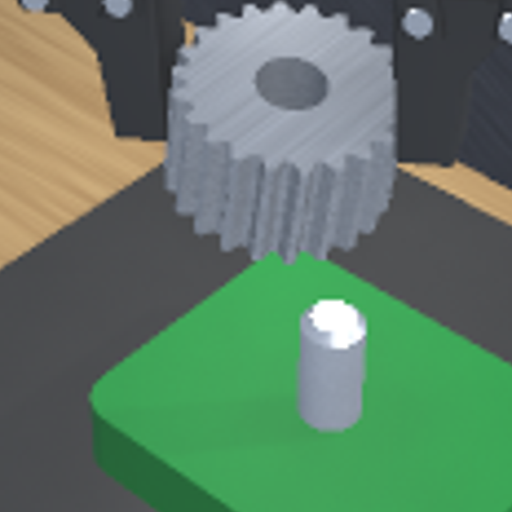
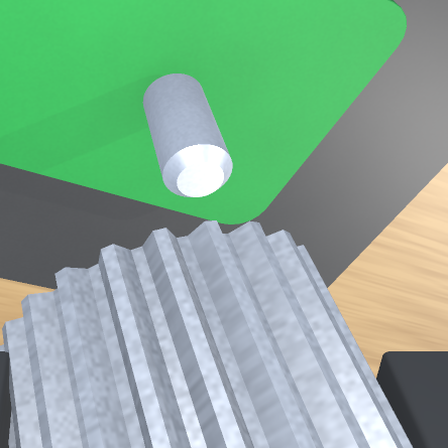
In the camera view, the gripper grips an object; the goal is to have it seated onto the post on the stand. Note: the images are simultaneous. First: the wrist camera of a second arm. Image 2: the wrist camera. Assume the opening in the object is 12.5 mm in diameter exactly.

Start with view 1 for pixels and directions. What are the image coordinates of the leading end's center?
[277, 174]

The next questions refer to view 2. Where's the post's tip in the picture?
[200, 179]

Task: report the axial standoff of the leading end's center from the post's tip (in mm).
27 mm

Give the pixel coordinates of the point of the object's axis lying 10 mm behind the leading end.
[185, 400]

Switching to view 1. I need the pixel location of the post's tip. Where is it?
[333, 316]

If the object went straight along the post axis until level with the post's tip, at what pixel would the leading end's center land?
[274, 290]

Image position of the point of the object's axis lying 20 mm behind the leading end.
[290, 94]

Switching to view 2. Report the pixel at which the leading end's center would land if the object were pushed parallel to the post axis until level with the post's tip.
[129, 169]

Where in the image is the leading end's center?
[159, 317]

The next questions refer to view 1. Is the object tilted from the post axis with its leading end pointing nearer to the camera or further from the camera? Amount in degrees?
Further, 10°

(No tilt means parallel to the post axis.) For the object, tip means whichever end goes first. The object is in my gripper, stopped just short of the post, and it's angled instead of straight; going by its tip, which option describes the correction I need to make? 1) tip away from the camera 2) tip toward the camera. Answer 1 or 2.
2

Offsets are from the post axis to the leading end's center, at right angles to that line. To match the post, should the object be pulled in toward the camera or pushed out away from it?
Pulled in

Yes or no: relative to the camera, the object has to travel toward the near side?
Yes

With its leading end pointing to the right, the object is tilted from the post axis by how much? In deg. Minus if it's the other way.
-5

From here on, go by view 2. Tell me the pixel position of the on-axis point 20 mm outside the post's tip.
[234, 280]

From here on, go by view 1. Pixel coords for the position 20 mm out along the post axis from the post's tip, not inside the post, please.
[338, 229]

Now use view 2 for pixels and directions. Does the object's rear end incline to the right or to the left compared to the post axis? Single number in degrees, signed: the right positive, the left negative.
5

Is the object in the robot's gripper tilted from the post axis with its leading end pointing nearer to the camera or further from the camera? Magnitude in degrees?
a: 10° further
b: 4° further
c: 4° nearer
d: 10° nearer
d
